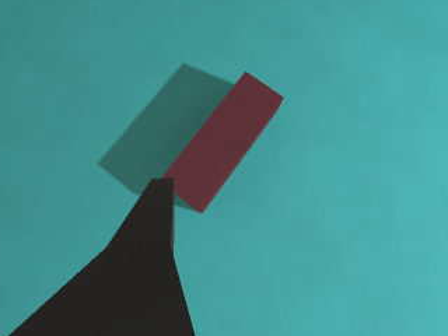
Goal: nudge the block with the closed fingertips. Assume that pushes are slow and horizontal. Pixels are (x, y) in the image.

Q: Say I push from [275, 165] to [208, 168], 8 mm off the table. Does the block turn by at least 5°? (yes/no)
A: yes

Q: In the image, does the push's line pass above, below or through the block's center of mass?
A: Below it

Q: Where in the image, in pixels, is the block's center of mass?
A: [223, 142]

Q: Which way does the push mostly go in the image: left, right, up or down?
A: left
